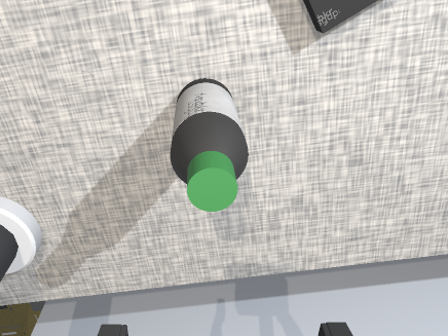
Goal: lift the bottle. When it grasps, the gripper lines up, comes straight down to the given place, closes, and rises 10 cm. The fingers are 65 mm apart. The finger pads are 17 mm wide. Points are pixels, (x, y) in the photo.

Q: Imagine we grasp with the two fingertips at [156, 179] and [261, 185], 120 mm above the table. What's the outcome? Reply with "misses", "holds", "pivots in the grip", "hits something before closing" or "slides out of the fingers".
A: holds
